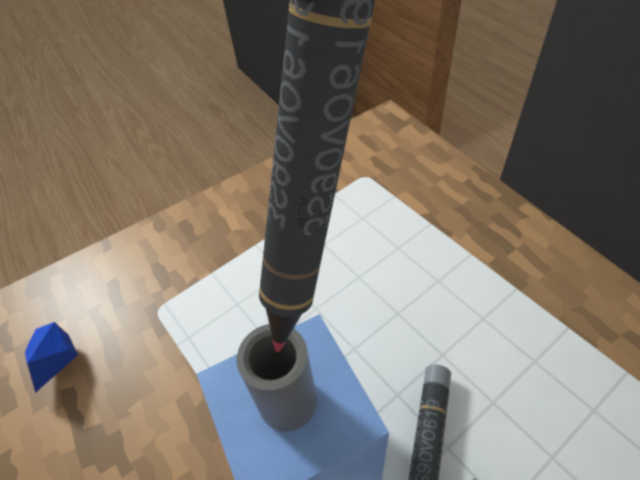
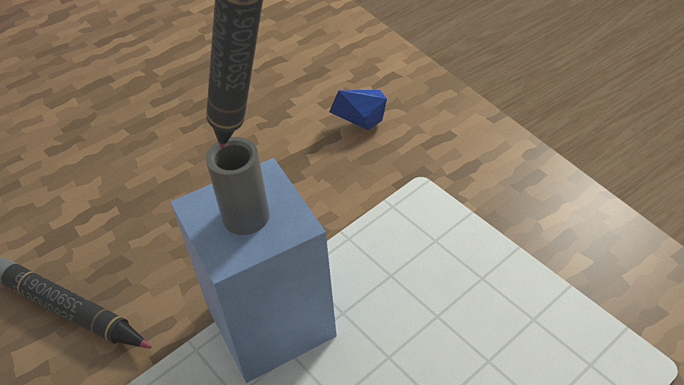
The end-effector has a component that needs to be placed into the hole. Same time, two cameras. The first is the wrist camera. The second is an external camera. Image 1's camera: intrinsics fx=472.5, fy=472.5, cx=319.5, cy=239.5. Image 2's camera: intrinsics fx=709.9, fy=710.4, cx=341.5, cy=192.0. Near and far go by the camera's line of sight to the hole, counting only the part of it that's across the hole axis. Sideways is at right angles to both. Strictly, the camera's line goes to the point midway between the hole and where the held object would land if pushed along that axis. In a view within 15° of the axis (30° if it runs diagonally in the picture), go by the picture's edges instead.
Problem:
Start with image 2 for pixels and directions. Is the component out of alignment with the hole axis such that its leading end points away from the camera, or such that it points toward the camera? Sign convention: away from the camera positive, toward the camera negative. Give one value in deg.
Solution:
16
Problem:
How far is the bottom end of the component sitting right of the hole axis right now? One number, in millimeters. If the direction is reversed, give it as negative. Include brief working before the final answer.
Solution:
Leading end at [221, 146], hole at [231, 155]
Gap along the axis ≈ 9.2 mm
Pushed straight in, it lands at [225, 161]
Its miss has a component of 7.4 px left
Scale that way ≈ 2.23 px/mm
Offset = 7.4 / 2.23 = 3.3 mm
So: -3.3
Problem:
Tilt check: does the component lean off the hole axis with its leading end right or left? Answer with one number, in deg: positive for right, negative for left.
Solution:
-11
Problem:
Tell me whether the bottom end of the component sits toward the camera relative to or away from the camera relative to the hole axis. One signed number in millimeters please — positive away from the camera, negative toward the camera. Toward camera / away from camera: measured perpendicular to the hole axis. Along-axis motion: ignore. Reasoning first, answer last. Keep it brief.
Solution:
Image 2: leading end at [221, 146], hole at [231, 155]
Image 1: leading end at [277, 349], hole at [271, 355]
Let g be the gap along the axis, d the offset away from image 2's camera, and s the offset to the right in image 2
s ≈ -3.3 mm
In image 2 it looks 4.7 mm out along the axis: 0.71 g + 0.7 d = 4.7
In image 1 it looks 2.2 mm across the axis (right is positive): -0.99 d + 0.13 s = 2.2
Solving: g = 9.2 mm, d = -2.7 mm
So: -2.7
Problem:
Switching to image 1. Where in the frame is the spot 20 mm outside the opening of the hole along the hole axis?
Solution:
[262, 326]
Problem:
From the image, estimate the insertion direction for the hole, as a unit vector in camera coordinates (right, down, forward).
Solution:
[0.07, 0.62, 0.78]
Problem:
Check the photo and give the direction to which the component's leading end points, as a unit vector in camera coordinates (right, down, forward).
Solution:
[-0.15, 0.78, 0.60]
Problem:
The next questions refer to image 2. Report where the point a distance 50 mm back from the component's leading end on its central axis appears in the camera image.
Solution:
[230, 77]
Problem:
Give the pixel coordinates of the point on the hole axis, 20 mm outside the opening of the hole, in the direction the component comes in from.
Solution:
[224, 123]
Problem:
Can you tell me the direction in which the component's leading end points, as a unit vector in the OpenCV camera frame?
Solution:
[-0.21, 0.47, 0.86]
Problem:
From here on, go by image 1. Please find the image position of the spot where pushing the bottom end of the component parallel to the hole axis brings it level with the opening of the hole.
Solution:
[281, 362]
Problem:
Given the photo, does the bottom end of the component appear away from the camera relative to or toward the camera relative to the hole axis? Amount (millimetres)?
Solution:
Toward, 3.6 mm
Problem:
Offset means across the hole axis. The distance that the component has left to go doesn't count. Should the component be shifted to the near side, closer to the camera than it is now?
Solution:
No
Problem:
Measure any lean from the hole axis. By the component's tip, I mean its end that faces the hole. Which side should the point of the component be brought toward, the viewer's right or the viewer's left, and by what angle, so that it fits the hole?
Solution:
The viewer's right, 17°
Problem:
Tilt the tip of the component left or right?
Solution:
Right
